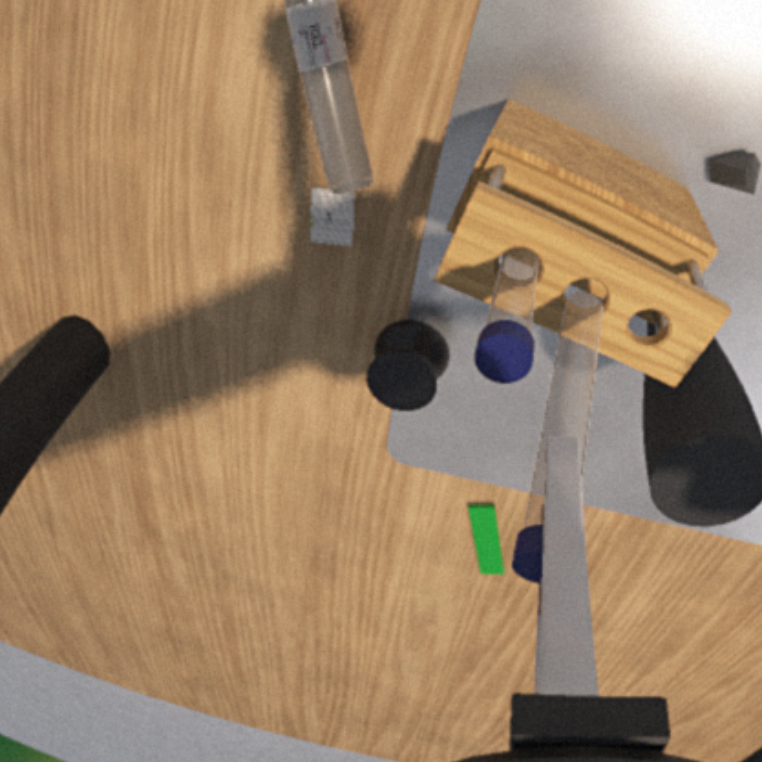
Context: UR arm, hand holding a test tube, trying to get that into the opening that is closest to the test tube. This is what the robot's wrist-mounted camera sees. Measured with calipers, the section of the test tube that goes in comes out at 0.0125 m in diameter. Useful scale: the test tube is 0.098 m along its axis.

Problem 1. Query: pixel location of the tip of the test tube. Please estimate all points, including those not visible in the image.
(584, 306)
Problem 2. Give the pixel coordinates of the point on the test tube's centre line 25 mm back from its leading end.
(576, 356)
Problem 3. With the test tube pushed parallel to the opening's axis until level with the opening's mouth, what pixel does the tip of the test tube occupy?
(583, 302)
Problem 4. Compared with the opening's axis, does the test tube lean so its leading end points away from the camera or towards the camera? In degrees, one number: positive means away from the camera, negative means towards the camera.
-9
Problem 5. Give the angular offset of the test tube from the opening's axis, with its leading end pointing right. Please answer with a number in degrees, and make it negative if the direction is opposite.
6
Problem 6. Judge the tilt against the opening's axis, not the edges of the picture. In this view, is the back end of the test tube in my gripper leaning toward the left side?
Yes
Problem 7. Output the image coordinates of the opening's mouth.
(585, 298)
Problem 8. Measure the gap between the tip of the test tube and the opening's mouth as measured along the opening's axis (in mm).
3.1
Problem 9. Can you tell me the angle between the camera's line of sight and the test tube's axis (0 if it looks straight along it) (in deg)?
37
